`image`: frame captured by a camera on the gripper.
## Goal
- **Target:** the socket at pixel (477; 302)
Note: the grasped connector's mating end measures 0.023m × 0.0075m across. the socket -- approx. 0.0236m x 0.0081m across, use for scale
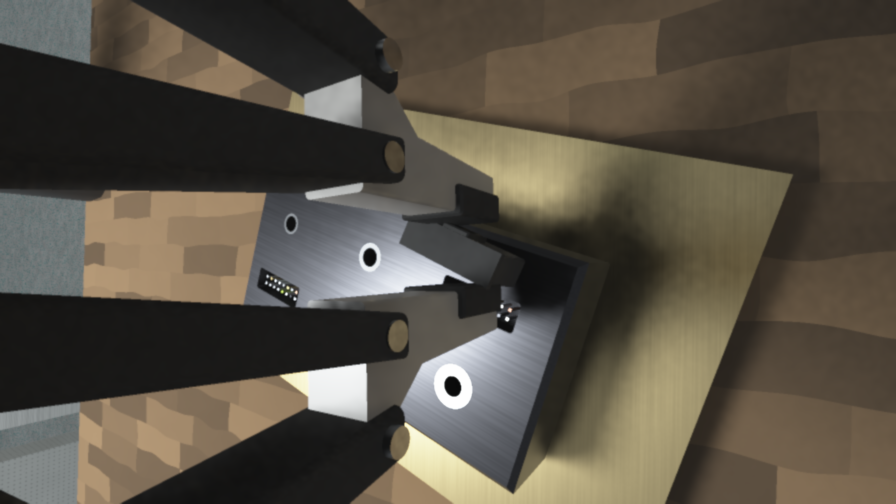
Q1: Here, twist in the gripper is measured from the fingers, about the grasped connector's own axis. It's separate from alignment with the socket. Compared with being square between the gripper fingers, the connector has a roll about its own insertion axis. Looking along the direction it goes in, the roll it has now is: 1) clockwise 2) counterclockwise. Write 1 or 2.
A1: 1
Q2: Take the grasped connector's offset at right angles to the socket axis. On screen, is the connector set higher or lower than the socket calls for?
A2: higher
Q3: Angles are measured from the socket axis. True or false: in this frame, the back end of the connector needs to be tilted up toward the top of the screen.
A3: False
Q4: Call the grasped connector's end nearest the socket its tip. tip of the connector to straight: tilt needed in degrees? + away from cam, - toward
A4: -4.3°
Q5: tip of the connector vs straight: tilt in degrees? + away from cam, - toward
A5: +4.3°
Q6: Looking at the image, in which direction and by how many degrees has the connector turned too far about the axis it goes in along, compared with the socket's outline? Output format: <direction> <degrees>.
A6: clockwise 6.1
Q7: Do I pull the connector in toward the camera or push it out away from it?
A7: Push it out away from the camera, 3.0 mm.
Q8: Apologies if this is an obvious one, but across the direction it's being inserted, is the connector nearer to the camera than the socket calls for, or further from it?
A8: nearer
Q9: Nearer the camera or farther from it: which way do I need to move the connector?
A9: Farther from it.
